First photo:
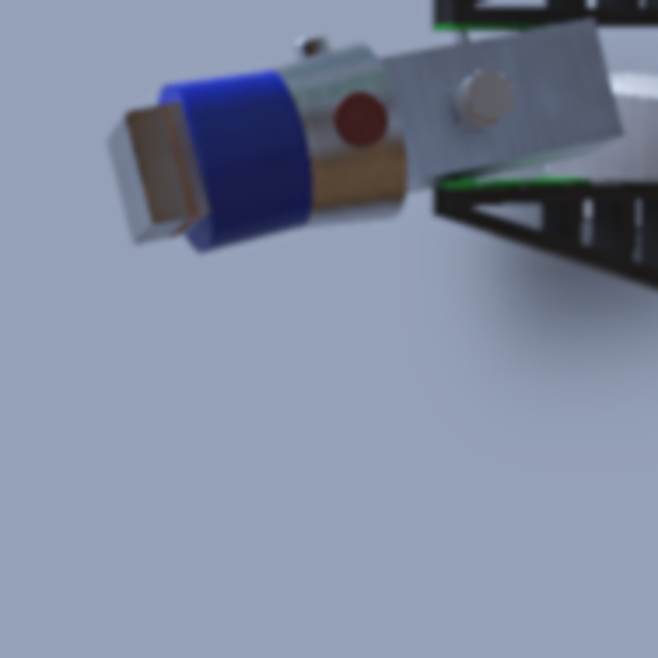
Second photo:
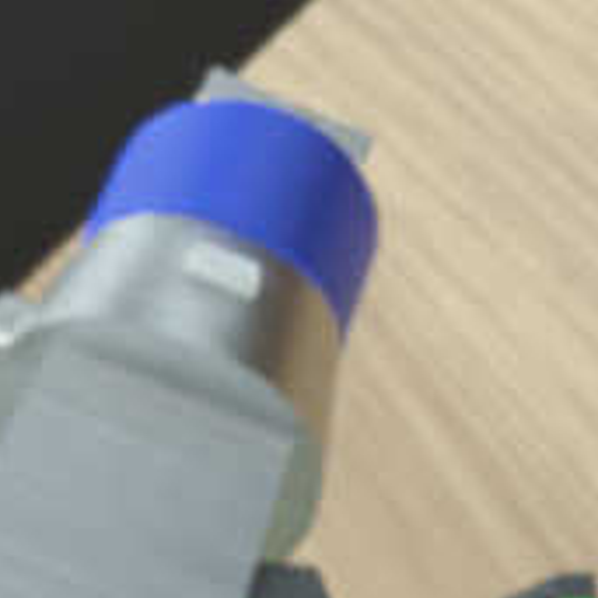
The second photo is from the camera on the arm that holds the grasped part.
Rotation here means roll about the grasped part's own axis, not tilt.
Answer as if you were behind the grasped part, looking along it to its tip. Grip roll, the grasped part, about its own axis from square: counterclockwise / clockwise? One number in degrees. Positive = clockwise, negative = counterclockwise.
+15

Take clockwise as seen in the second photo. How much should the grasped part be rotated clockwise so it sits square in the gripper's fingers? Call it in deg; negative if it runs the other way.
-15
